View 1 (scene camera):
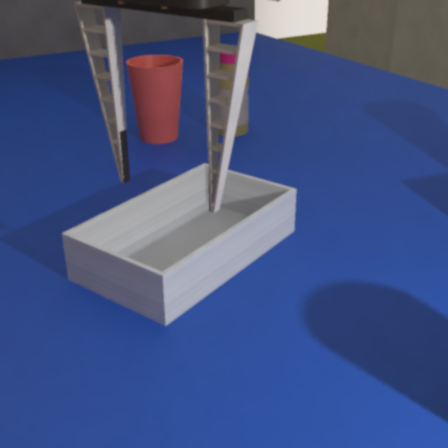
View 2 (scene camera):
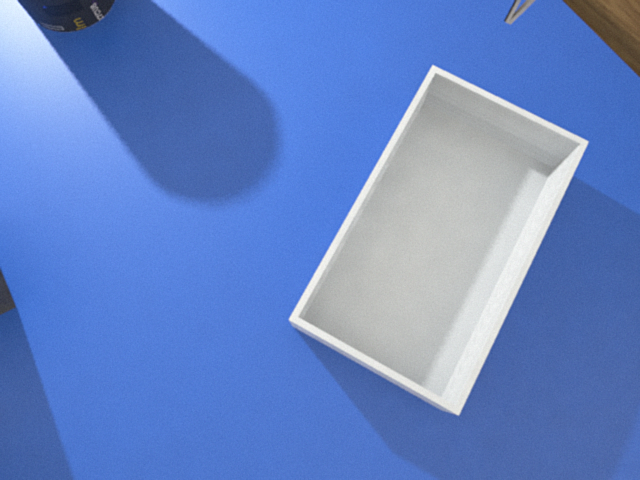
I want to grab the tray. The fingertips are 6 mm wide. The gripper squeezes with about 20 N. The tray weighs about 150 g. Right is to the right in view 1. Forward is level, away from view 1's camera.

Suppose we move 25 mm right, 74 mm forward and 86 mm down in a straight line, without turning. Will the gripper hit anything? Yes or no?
No
